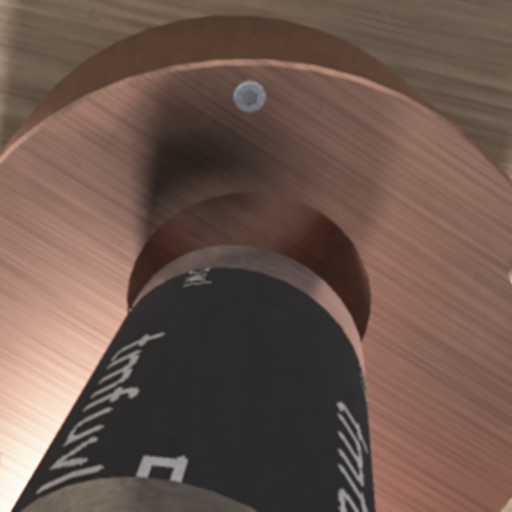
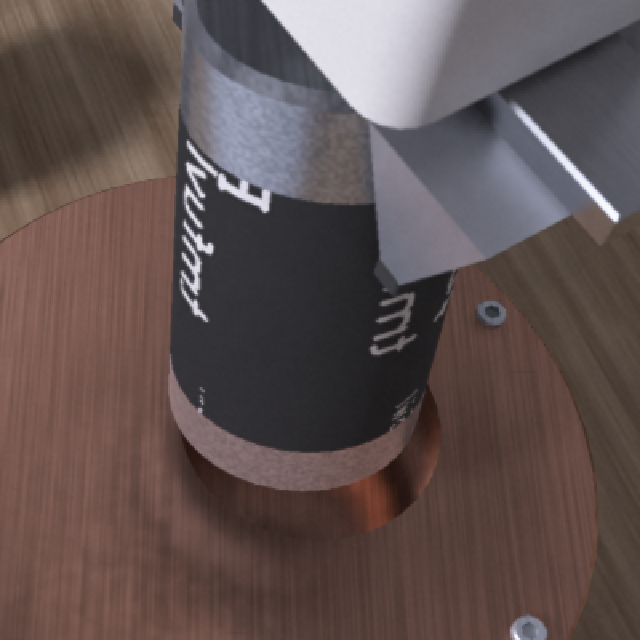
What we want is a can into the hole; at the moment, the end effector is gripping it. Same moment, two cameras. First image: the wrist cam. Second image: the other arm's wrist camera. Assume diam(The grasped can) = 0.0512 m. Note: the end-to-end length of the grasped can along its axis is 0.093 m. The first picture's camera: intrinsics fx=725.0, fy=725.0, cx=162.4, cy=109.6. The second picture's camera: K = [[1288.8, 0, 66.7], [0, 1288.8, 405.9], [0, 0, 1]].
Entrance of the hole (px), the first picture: (247, 305)
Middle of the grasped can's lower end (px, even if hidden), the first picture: (241, 353)
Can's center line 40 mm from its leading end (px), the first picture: (212, 475)
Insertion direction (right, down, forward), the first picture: [0.05, -0.28, 0.96]
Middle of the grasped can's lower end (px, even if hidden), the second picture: (291, 397)
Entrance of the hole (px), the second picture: (309, 419)
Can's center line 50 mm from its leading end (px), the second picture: (318, 215)
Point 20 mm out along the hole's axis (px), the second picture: (323, 373)
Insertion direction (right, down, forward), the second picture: [0.02, 0.48, 0.88]
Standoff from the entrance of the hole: 11 mm
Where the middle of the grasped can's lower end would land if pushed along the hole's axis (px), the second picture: (284, 423)
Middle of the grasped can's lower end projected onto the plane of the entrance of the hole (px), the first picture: (238, 324)
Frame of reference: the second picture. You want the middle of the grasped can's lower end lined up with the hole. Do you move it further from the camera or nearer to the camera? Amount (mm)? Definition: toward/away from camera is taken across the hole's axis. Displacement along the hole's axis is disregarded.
Further, 2 mm
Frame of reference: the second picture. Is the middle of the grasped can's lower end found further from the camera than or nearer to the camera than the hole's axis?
Nearer
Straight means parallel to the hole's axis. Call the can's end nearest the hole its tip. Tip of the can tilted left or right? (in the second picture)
Right
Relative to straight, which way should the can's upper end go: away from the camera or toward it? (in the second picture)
Its upper end should go toward the camera.
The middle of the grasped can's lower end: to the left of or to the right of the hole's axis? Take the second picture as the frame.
Left
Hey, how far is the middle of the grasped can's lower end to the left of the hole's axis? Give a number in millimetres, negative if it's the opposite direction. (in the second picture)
5
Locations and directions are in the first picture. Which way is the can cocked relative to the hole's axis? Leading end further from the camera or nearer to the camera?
Further
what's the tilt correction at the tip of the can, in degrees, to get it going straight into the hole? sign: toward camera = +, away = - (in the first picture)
+6°
